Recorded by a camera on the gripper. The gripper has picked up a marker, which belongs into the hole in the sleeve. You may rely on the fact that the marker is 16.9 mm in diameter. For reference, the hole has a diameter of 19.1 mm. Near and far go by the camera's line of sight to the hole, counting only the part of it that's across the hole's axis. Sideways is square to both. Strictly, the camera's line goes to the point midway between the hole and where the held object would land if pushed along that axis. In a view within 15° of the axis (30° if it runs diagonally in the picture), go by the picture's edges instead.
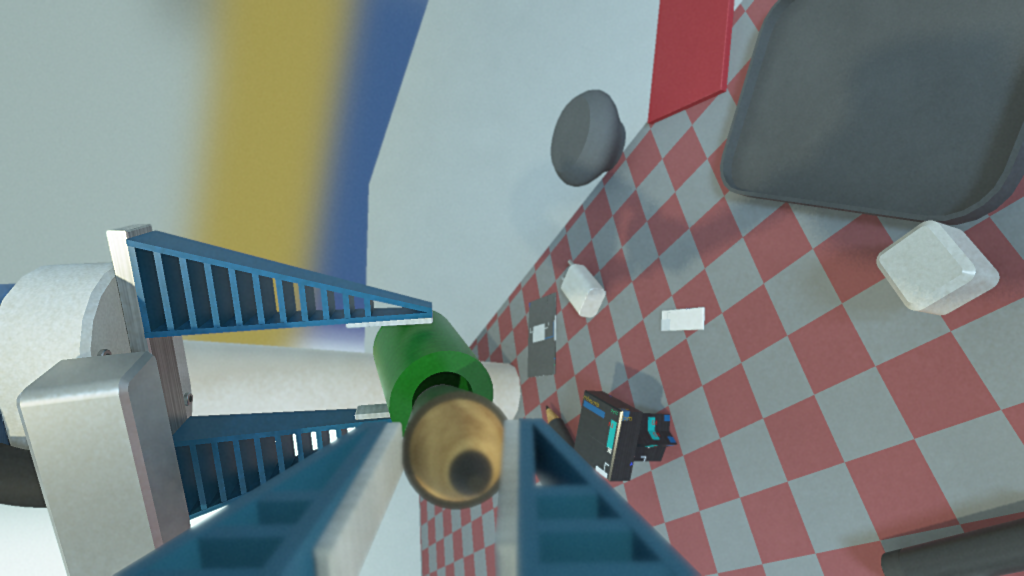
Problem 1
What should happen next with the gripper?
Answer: Tilt the marker's back end 25° to the far side, pivoting on its leading end. Move the marker 2 mm right and 2 mm to the far side. Then push it straight in.
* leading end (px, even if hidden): (441, 414)
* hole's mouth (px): (443, 400)
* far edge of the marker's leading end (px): (453, 438)
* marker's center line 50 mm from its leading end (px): (450, 432)
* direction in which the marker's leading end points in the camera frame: [-0.16, 0.16, 0.97]
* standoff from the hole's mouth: 11 mm
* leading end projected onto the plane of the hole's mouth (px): (434, 398)
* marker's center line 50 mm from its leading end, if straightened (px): (496, 528)
